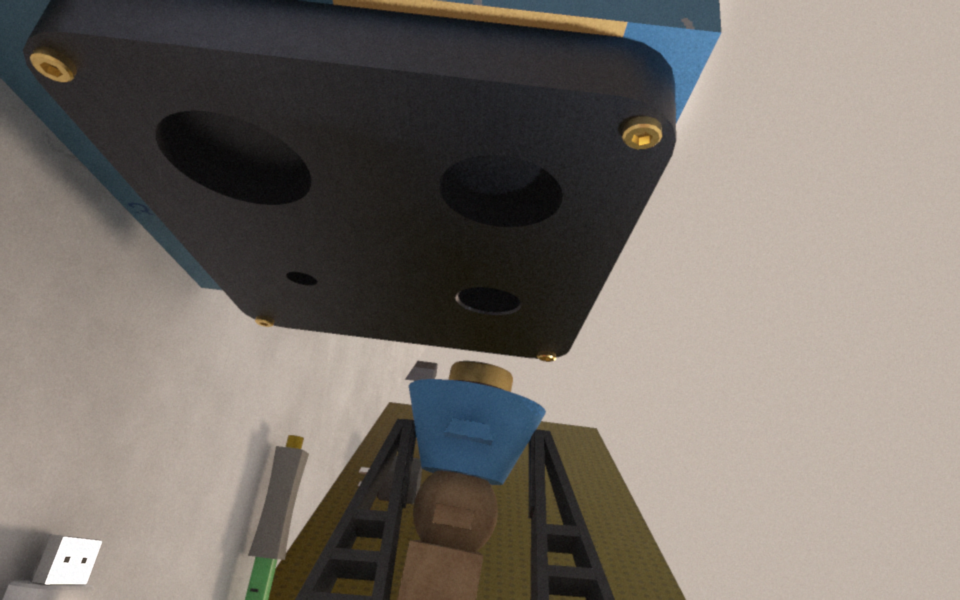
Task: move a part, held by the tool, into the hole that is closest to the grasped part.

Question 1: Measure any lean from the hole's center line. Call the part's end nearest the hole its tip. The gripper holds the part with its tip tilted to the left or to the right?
The tip is tilted to the right.
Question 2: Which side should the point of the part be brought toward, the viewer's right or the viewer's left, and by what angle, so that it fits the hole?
The viewer's left, 4°
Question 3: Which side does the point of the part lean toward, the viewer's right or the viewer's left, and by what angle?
The viewer's right, 4°
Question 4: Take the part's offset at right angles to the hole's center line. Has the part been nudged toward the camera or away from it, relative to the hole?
Toward it
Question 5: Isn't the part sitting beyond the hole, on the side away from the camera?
No
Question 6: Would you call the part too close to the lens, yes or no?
Yes
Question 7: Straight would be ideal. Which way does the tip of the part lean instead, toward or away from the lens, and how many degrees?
Toward the lens, 2°
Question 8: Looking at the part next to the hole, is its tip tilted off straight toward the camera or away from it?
Its tip is tilted off toward the camera.
